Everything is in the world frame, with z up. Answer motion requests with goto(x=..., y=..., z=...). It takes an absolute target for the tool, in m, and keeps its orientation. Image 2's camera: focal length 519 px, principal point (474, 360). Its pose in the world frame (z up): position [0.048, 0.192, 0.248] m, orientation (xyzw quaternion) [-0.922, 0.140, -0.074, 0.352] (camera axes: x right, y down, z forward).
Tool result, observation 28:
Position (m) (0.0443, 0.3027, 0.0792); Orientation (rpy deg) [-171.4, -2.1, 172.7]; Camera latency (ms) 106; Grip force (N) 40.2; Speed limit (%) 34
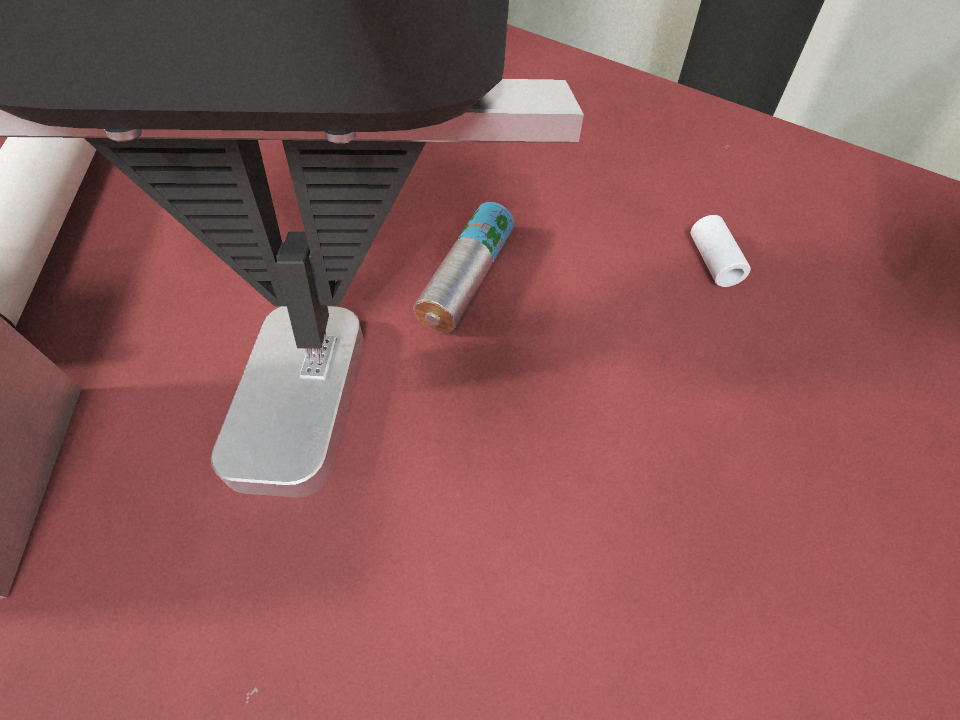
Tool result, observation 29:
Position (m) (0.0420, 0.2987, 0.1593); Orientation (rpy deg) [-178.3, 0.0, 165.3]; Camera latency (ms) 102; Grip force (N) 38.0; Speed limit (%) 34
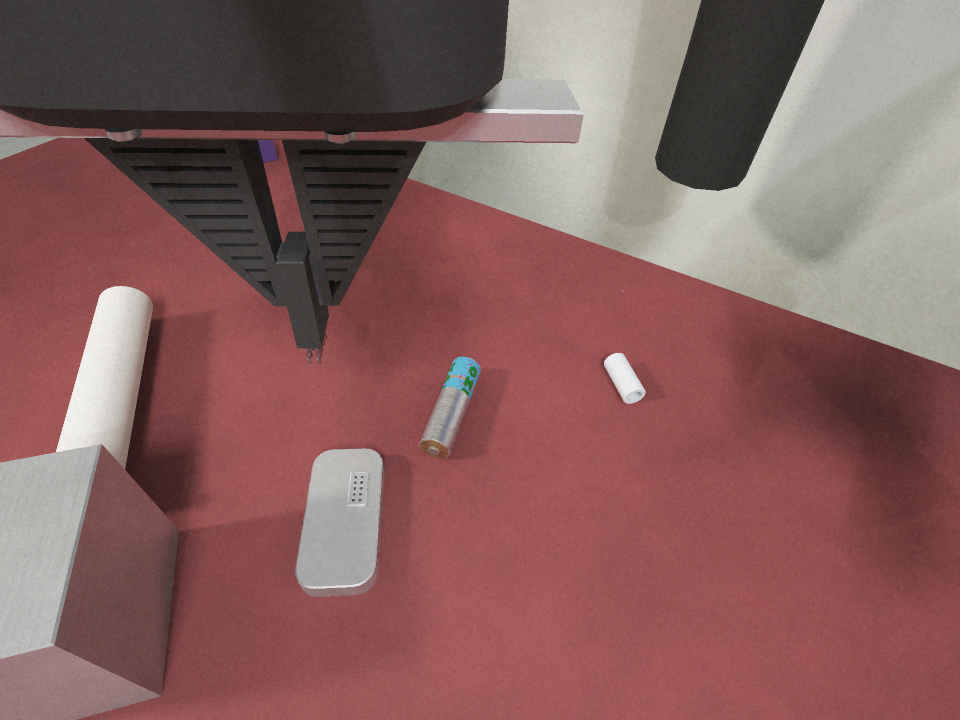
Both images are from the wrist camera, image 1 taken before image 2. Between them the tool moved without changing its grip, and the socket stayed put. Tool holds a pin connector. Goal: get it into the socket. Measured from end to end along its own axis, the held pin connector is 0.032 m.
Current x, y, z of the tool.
(0.0420, 0.2987, 0.1593)
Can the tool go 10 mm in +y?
goto(x=0.0420, y=0.3087, z=0.1593)
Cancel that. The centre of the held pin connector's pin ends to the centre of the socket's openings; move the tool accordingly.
goto(x=0.0429, y=0.3025, z=0.0752)
